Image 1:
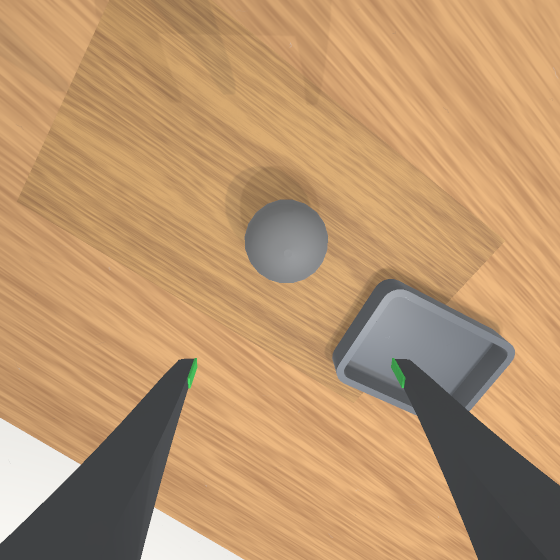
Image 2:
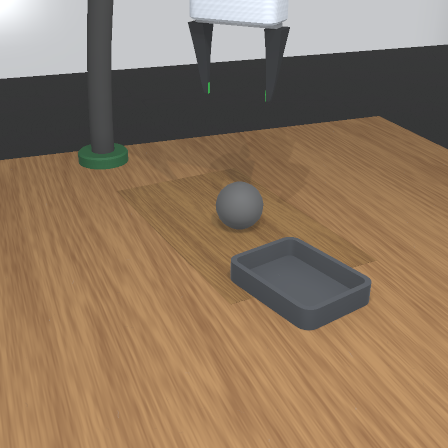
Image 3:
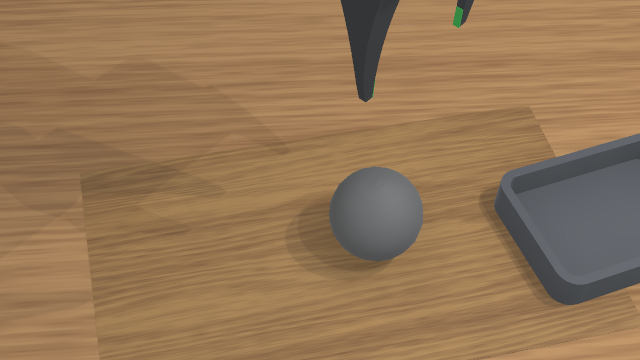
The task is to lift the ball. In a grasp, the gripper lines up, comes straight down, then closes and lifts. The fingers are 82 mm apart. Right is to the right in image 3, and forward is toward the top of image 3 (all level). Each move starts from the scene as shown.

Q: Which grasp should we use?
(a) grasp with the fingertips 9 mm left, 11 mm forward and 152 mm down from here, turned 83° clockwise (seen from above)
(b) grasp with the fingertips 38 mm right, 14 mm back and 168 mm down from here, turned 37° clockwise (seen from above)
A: (a)

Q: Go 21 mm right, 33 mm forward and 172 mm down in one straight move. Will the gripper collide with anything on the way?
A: Yes.

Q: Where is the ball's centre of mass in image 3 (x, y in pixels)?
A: [376, 213]

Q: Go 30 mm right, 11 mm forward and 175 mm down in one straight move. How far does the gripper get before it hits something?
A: About 145 mm

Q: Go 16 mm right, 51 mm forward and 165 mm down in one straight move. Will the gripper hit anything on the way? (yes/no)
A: yes
